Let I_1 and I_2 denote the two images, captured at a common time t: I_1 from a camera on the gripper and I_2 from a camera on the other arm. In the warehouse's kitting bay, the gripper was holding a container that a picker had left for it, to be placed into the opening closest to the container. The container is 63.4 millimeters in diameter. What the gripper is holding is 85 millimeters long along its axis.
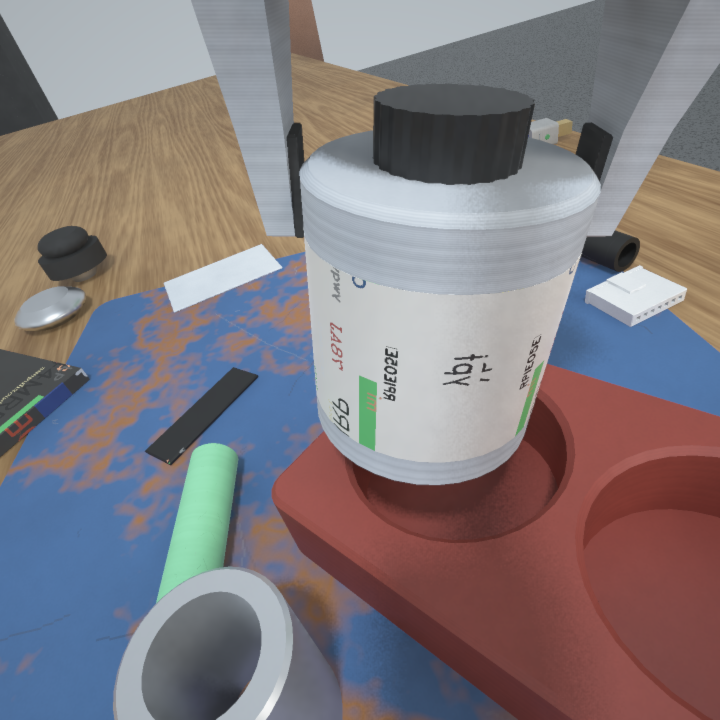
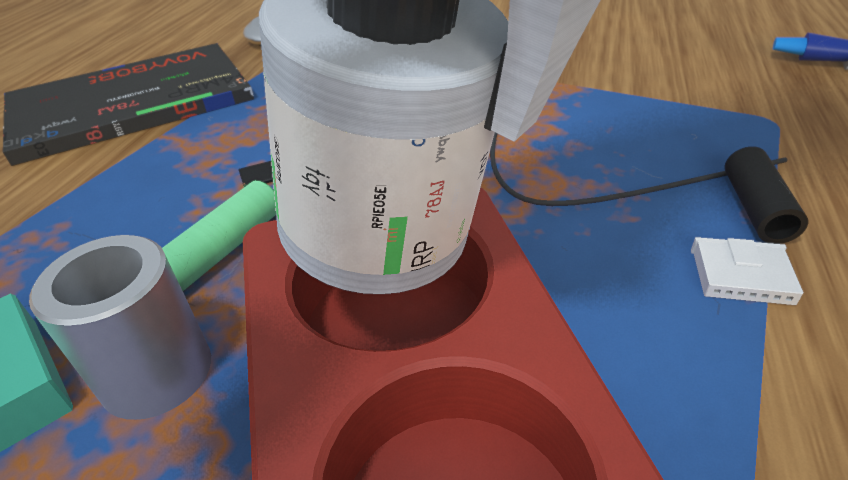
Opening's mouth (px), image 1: x=453, y=438
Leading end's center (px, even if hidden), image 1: x=419, y=404
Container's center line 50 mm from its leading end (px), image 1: x=435, y=257
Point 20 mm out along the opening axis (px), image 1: x=448, y=393
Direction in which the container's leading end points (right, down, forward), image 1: [0.00, 0.78, 0.63]
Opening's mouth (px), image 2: x=389, y=267
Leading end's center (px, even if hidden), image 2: x=373, y=223
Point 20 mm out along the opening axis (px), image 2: x=383, y=222
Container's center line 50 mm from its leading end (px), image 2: x=384, y=94
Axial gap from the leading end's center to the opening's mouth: 12.5 mm
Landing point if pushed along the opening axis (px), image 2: x=377, y=251
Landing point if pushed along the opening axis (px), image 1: x=423, y=430

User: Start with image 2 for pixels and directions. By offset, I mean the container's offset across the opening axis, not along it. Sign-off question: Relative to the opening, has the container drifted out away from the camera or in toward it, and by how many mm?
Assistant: Out away from the camera, 9.4 mm

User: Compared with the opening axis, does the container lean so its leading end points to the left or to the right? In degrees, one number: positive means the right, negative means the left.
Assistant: -9

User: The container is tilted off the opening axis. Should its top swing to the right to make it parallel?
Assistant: No

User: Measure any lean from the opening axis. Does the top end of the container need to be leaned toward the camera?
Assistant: No

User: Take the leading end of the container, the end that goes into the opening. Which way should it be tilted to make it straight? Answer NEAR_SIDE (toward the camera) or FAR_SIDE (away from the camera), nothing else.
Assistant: NEAR_SIDE
